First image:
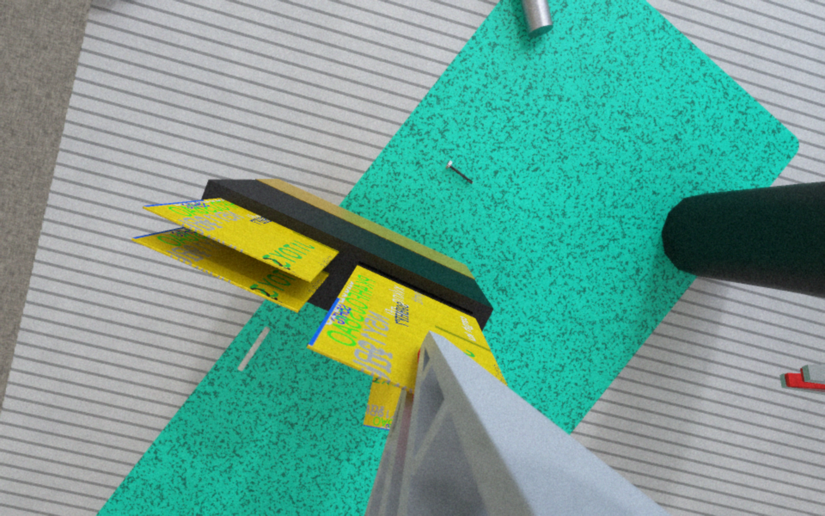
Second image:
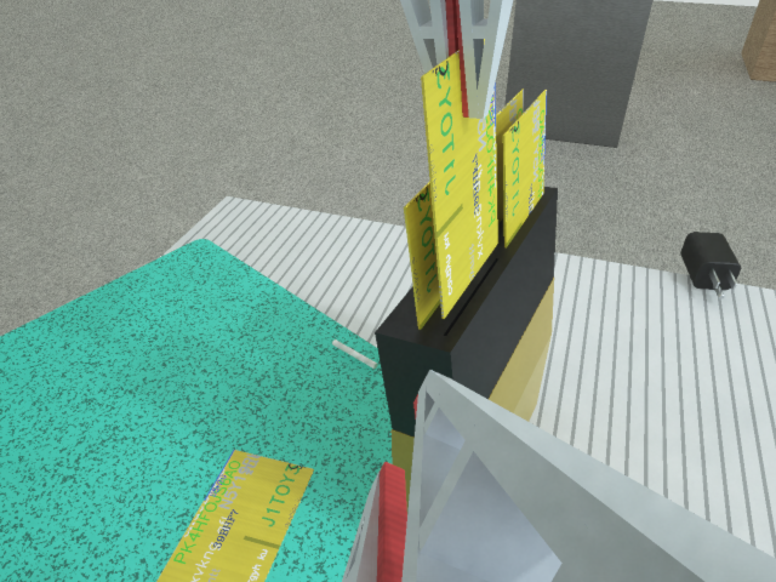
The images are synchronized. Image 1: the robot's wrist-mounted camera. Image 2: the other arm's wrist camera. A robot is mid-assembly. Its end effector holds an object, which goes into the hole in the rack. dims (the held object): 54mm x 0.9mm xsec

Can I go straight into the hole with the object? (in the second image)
Yes. It's lined up and straight, so guide it straight in.
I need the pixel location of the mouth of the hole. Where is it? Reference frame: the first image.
(416, 288)
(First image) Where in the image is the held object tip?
(416, 292)
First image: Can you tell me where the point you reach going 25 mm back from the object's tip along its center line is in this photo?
(417, 311)
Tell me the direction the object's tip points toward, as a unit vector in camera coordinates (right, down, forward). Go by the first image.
[0.00, -0.17, 0.99]
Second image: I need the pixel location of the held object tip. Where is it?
(472, 278)
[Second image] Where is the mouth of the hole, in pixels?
(473, 294)
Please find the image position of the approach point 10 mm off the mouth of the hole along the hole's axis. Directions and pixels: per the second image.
(472, 273)
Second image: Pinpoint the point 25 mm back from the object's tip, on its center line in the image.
(469, 222)
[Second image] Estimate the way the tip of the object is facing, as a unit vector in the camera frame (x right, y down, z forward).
[0.12, 0.81, 0.58]
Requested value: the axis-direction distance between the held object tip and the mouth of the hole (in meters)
0.008 m
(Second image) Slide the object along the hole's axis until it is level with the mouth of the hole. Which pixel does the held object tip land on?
(472, 294)
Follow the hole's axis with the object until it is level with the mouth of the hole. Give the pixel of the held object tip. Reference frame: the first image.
(416, 288)
